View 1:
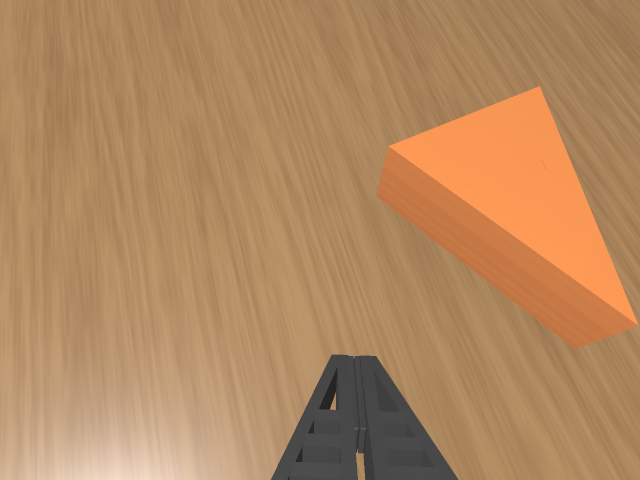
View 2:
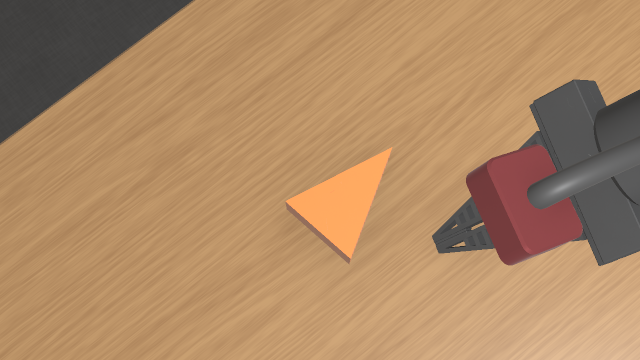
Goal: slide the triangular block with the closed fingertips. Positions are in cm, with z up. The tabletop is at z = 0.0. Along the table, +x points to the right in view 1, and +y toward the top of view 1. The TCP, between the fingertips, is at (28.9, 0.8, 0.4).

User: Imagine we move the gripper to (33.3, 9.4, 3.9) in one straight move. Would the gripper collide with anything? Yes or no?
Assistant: Yes
